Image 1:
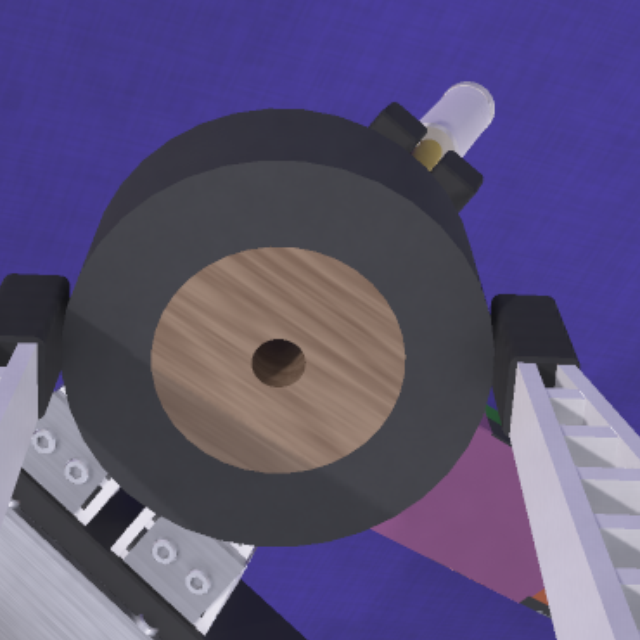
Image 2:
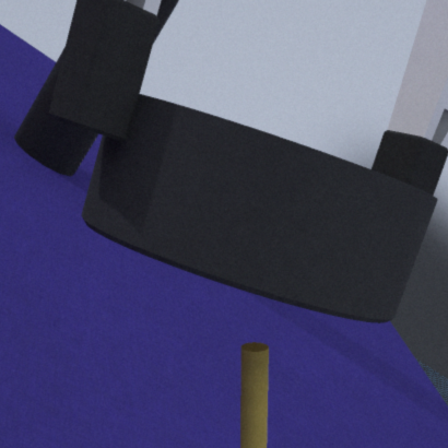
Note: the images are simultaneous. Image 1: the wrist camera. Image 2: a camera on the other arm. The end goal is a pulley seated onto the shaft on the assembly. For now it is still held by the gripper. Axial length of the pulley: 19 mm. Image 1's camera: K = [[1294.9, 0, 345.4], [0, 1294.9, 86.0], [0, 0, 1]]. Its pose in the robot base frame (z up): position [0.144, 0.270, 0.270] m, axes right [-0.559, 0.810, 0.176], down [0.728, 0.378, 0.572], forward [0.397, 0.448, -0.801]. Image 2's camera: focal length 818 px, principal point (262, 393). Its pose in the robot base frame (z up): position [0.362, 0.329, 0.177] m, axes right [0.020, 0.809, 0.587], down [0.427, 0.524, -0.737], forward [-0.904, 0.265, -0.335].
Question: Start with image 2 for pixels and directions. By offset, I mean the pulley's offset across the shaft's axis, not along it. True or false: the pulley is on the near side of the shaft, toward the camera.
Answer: True
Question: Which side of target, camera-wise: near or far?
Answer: Near.
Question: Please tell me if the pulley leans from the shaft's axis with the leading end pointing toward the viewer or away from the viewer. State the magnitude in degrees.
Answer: toward, 9°
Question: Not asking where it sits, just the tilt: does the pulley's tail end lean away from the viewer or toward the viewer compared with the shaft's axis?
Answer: away
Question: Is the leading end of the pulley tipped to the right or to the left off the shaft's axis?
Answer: left
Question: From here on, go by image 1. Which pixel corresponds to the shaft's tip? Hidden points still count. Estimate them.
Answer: (336, 257)
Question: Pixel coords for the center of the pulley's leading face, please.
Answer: (282, 289)
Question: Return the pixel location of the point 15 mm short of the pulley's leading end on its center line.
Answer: (279, 344)
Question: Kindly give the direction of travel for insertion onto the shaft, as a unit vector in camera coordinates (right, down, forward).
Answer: [0.30, -0.23, 0.93]
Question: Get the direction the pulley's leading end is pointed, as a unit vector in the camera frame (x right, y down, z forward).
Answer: [-0.03, -0.30, 0.95]
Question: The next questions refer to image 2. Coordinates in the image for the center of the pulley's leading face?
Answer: (239, 269)
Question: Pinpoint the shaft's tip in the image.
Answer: (254, 346)
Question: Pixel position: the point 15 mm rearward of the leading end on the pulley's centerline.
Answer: (269, 176)
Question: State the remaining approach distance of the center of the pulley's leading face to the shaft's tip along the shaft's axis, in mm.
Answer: 13.7 mm
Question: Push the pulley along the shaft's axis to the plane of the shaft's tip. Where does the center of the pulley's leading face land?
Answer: (239, 350)
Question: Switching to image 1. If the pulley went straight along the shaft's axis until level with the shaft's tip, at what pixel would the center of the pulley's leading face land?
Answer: (315, 253)
